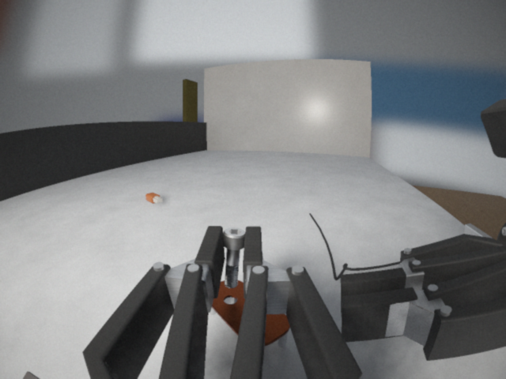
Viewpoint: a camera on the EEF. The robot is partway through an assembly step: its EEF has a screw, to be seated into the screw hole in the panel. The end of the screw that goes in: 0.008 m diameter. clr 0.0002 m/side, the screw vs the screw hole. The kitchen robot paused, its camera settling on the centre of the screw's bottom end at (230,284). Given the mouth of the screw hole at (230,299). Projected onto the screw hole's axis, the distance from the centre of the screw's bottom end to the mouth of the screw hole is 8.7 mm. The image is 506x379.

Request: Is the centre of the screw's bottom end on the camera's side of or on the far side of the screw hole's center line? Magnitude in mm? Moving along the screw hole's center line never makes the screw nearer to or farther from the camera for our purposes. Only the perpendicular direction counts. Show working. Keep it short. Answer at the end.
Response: Tip at (230,284), screw hole at (230,299)
Gap along the axis ≈ 8.7 mm
Pushed straight in, it lands at (231,295)
Its miss has a component of 4.0 px away from the camera
Scale that way ≈ 1.03 px/mm
Offset = 4.0 / 1.03 = 3.9 mm
So: 3.9 mm to the far side
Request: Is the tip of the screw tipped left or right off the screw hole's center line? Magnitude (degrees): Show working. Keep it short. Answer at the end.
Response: Tip at (230,284)
30 mm back along its center line: (234,241)
If it were straight, that would be at (228,241)
The difference has a component of 5.9 px right
At about 1.84 px/mm, that's 5.9 / 1.84 = 3.2 mm
Its top leans asin(3.2 / 30) = 6° that way, so its tip points left
So: 6° left
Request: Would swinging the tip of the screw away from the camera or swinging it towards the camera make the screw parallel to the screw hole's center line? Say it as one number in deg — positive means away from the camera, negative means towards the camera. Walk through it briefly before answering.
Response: If it were straight, the screw would be seen about 52° from end-on
It's seen about 52° from end-on
Its top leans 52 - 52 = 0°
So: 0
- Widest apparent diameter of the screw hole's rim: 14 px
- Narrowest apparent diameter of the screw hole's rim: 9 px
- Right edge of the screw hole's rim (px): (237,299)
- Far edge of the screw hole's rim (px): (230,295)
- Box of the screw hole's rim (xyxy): [223, 295, 237, 303]
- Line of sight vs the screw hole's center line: 49°
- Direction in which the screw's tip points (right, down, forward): [-0.11, 0.96, 0.27]
